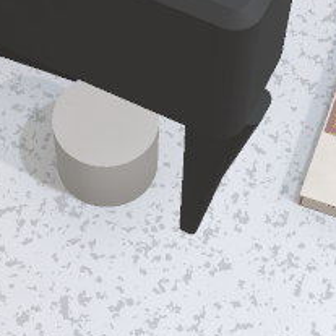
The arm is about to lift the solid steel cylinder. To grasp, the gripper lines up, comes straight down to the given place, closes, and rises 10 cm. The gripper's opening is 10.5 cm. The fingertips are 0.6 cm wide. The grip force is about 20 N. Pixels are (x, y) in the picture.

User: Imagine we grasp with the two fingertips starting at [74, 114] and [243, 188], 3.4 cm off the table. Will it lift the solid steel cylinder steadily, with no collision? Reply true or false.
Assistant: false
